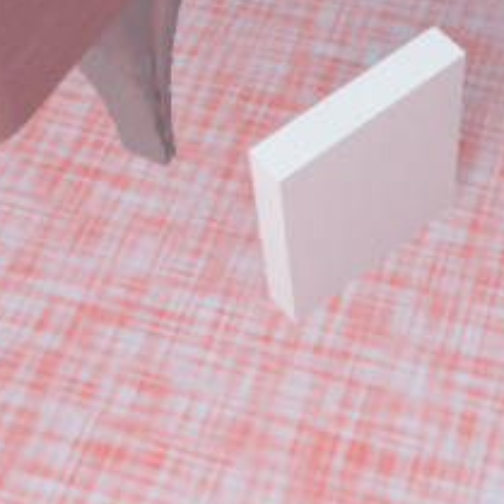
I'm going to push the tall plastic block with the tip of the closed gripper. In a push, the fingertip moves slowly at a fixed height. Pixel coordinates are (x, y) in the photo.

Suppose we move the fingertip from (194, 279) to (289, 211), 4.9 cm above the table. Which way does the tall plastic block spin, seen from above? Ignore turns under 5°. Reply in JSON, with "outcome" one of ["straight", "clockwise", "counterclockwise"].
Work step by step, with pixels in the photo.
In the photo, it goes mostly right.
The center of mass is at (362, 180). Projected to the push's height, it's at (361, 159).
The push's line passes through the center of mass.
Pushing right, through the center of mass, slides it with almost no turn.
Answer: {"outcome": "straight"}
